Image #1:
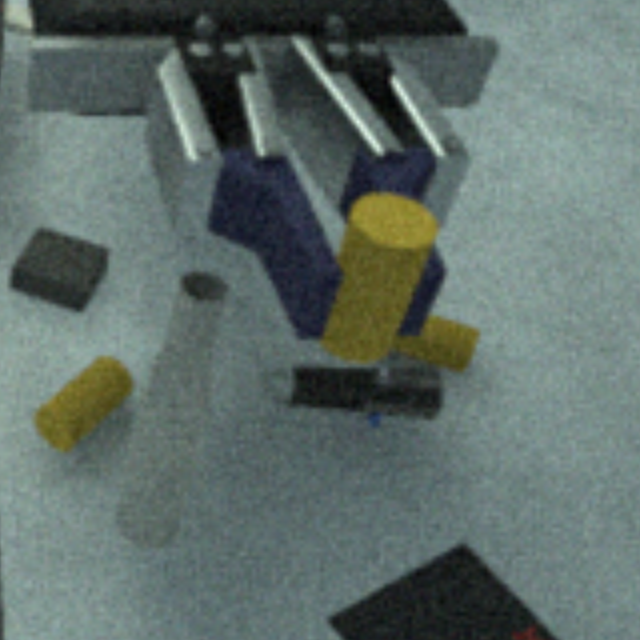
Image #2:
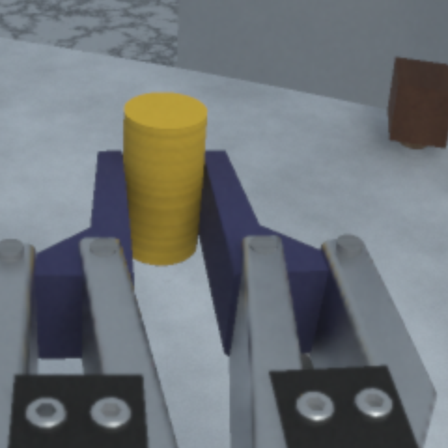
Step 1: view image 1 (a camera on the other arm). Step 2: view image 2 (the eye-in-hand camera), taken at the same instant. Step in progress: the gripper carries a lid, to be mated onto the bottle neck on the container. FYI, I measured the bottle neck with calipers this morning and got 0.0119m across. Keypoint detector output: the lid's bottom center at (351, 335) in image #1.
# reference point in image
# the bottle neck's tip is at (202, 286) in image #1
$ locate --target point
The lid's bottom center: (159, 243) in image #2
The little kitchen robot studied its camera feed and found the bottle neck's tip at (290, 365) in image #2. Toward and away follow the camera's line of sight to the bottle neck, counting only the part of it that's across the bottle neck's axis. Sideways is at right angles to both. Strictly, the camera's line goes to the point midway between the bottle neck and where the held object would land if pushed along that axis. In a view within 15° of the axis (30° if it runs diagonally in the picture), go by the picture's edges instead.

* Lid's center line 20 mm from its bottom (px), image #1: (377, 264)
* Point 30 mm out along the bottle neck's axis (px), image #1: (226, 184)
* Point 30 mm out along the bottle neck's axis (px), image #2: (313, 237)
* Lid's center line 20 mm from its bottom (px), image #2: (163, 161)
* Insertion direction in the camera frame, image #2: [0.05, 0.86, 0.50]
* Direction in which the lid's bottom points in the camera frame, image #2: [0.04, 0.86, 0.51]
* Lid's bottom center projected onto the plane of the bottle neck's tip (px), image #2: (156, 284)
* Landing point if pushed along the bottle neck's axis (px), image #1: (337, 369)
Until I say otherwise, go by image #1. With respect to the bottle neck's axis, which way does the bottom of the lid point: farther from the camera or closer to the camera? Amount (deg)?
1° closer
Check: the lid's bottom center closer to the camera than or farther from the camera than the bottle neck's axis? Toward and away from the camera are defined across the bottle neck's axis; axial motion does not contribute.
Closer
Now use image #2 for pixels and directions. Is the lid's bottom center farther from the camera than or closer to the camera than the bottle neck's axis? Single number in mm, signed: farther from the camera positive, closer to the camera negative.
21.4
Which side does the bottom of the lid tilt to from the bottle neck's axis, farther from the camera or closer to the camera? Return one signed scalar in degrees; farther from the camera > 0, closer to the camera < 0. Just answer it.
1
